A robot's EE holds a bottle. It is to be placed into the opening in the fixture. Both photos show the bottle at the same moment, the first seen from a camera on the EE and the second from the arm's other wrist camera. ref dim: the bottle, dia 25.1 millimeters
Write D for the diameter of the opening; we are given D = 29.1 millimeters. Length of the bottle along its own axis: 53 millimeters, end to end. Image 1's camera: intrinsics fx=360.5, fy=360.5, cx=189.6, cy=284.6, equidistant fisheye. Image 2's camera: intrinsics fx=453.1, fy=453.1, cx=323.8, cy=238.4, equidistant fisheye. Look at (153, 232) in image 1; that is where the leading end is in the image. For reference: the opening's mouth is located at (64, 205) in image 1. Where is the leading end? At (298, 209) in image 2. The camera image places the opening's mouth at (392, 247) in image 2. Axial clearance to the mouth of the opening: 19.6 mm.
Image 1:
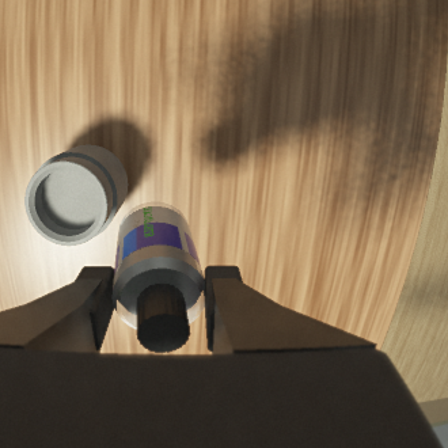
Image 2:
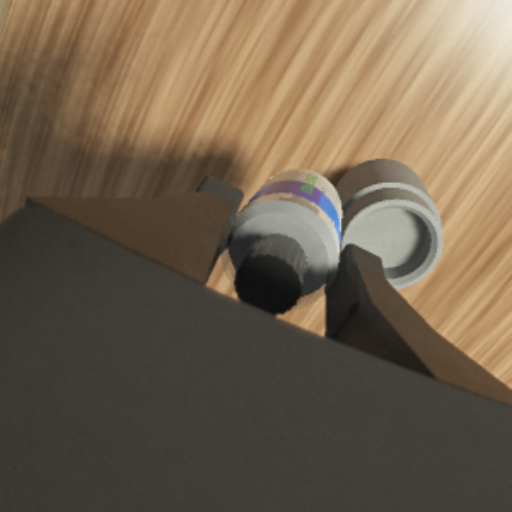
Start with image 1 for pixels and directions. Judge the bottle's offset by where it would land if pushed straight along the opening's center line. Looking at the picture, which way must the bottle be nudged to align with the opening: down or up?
Up
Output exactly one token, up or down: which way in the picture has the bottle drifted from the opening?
down
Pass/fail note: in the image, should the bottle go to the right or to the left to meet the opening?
To the left
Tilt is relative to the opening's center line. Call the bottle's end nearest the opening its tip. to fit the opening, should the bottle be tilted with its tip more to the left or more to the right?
right
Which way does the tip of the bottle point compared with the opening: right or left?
Left
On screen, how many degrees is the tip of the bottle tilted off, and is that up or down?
6°, up
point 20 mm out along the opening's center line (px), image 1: (46, 220)
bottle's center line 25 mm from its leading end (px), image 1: (157, 270)
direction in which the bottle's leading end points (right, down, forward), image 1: [-0.13, -0.57, 0.81]
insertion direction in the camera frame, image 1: [0.01, -0.48, 0.88]
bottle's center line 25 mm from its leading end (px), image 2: (287, 237)
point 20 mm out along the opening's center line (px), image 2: (401, 278)
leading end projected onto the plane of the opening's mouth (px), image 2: (301, 185)
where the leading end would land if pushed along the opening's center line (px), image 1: (158, 215)
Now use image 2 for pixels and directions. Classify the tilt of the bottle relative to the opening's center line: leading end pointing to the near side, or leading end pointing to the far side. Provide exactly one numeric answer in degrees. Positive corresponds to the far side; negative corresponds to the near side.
10
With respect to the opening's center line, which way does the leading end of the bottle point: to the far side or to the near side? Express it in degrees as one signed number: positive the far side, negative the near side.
10
